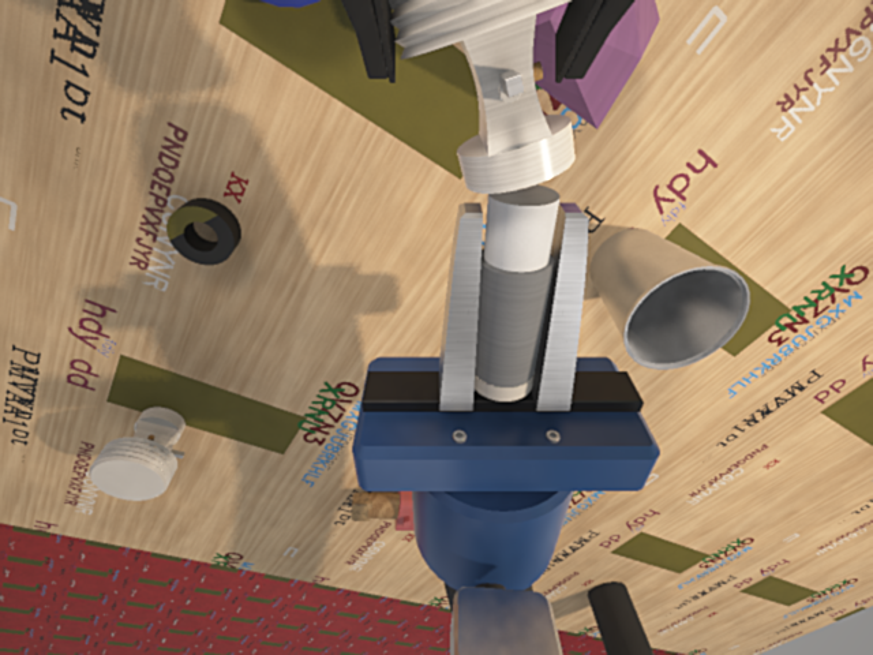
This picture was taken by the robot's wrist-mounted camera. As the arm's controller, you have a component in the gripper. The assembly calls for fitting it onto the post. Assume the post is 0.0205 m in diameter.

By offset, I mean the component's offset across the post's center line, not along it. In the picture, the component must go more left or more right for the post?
More right

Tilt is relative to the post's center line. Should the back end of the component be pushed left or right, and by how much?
Right, 17°

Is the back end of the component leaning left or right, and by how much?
Left, 17°

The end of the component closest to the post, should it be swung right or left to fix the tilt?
It should be swung left.
